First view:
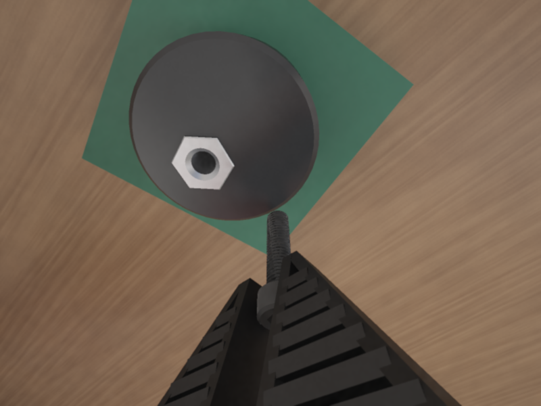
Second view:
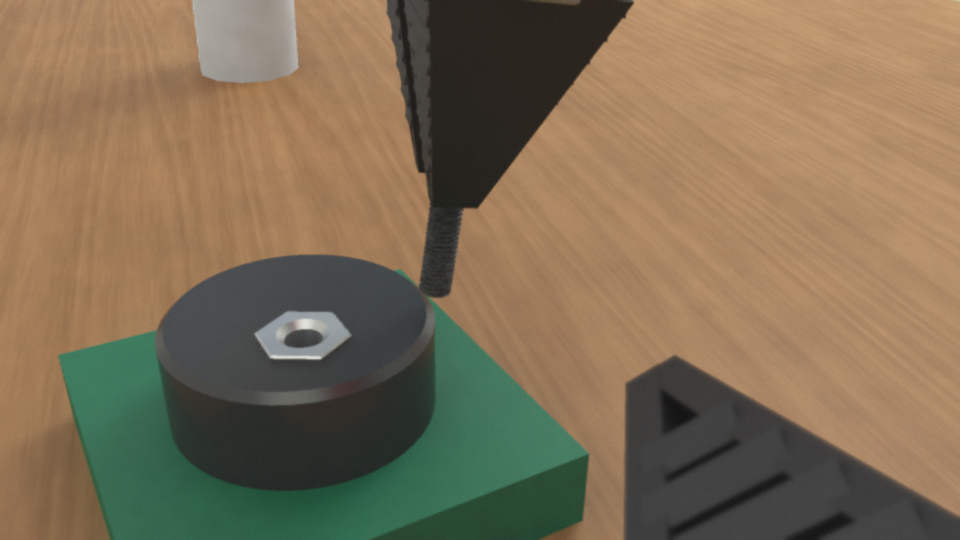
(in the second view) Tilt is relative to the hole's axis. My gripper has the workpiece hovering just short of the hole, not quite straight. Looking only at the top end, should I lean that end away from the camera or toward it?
Away from the camera.

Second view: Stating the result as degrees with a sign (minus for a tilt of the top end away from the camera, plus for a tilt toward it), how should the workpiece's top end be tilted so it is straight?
-2°

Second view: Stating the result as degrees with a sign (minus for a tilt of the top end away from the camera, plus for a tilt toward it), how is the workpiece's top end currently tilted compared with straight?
+2°

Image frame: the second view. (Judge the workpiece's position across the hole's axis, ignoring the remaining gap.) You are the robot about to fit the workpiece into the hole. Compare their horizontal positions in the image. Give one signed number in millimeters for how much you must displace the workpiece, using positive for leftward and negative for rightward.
+31 mm

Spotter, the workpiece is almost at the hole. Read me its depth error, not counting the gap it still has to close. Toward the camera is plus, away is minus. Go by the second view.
-11 mm

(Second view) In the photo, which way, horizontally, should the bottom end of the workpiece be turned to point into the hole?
Right

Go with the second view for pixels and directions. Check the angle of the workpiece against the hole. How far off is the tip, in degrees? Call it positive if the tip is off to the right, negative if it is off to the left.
-7°

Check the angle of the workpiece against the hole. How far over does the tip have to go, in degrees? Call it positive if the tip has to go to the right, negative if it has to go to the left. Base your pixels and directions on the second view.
+7°
